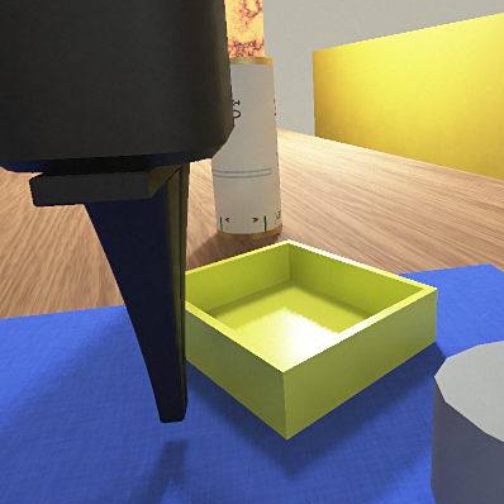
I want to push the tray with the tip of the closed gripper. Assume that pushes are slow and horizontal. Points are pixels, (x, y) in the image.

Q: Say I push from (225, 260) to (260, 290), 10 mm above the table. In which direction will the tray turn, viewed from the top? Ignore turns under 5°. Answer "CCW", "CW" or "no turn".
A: no turn
